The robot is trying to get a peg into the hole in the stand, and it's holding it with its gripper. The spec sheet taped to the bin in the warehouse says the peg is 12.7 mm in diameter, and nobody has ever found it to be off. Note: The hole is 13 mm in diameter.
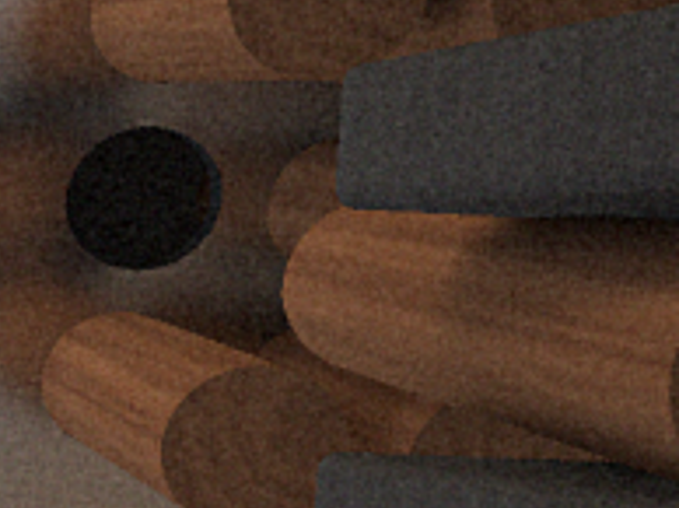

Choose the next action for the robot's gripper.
Swing the peg's tail end 4° away from the camera, pivoting on its tip. Move the peg 2.8 mm up in the image and 6.6 mm towards the camera. Then guide it straight in.
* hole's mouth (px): (143, 199)
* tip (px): (384, 285)
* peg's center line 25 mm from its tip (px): (628, 337)
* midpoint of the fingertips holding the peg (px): (540, 339)
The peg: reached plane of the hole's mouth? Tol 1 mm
no
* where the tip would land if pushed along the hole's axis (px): (210, 245)
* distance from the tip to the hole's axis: 7.2 mm
